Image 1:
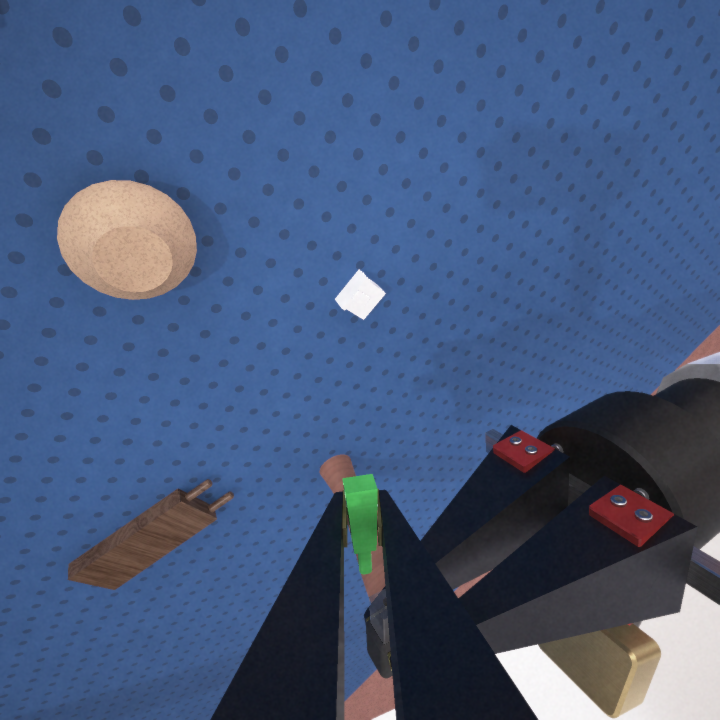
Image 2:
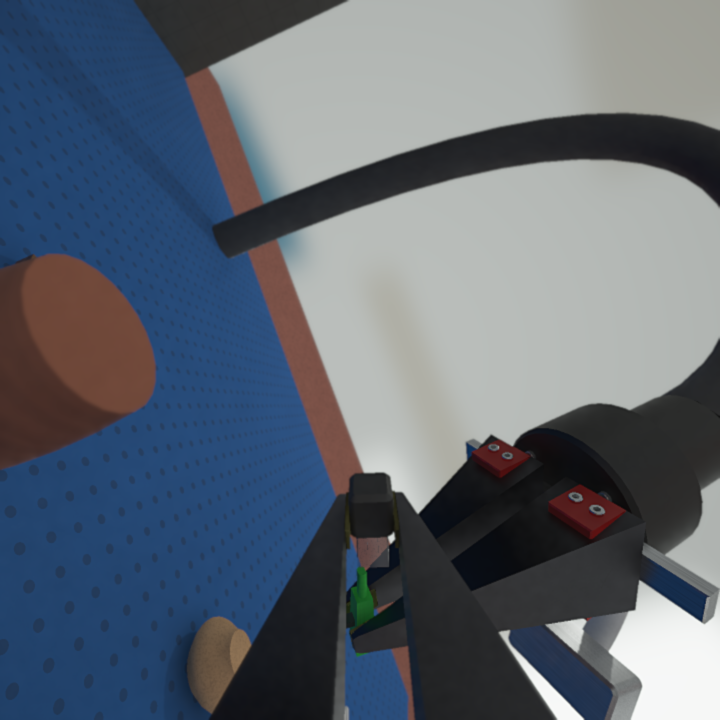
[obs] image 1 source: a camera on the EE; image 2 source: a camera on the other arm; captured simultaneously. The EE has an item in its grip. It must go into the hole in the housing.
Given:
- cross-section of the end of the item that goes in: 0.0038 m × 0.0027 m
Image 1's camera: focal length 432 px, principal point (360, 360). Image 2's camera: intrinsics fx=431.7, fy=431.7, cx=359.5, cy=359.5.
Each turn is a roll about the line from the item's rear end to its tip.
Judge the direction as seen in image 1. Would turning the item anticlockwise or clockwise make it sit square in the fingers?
Clockwise
